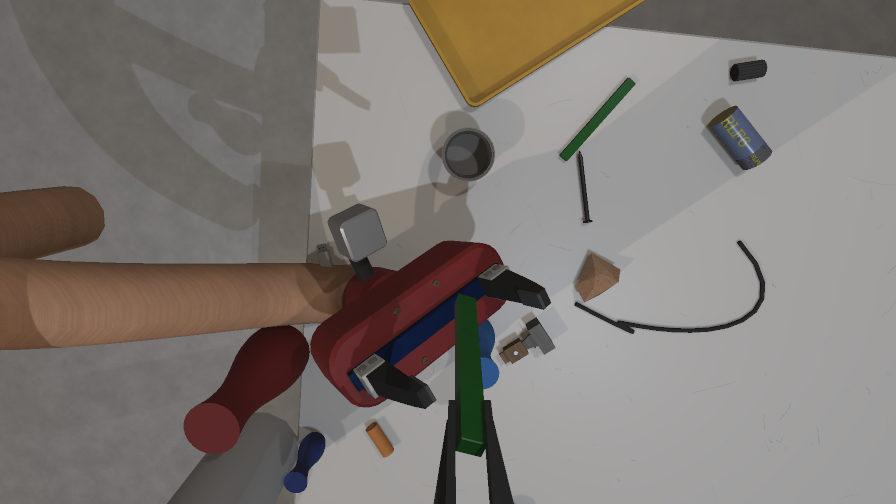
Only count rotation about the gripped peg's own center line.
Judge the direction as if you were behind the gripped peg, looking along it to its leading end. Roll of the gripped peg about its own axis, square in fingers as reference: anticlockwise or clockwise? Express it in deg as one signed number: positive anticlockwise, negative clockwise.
-19
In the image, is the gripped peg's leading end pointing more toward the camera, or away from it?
away
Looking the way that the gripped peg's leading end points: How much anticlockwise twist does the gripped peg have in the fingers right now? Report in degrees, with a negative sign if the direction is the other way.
-19
